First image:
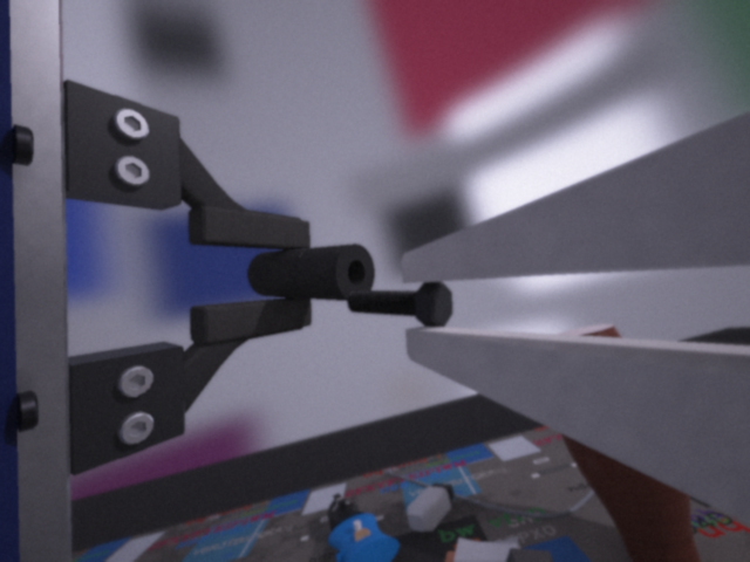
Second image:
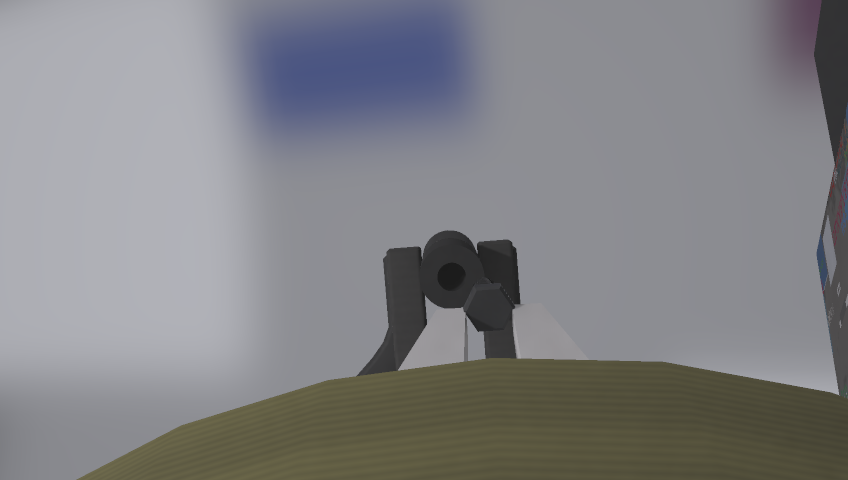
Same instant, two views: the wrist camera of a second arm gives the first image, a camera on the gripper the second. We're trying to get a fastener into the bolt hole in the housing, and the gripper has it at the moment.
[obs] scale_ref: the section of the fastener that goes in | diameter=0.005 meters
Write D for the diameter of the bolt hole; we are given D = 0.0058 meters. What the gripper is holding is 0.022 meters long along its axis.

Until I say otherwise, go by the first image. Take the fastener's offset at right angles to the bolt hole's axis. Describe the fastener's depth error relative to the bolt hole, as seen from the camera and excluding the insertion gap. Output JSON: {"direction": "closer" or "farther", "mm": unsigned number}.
{"direction": "closer", "mm": 2.4}
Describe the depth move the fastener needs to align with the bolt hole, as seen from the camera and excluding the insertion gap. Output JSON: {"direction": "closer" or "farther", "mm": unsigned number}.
{"direction": "farther", "mm": 2.4}
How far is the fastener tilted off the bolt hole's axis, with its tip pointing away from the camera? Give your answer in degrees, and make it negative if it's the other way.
0
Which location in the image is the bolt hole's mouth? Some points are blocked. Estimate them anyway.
(356, 272)
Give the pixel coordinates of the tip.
(354, 301)
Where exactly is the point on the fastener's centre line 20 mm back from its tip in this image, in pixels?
(436, 304)
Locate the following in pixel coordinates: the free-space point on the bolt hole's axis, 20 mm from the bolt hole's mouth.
(435, 271)
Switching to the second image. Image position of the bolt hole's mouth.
(451, 277)
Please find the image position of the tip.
(484, 289)
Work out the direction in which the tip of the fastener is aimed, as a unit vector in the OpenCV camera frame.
[0.04, -0.10, 0.99]
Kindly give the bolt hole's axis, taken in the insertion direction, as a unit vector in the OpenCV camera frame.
[0.02, -0.10, 1.00]
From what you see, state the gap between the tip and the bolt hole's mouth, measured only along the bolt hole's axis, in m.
0.0016 m
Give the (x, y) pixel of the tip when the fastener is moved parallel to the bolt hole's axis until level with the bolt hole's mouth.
(483, 288)
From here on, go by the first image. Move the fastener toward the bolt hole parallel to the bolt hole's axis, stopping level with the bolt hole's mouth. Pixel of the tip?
(348, 301)
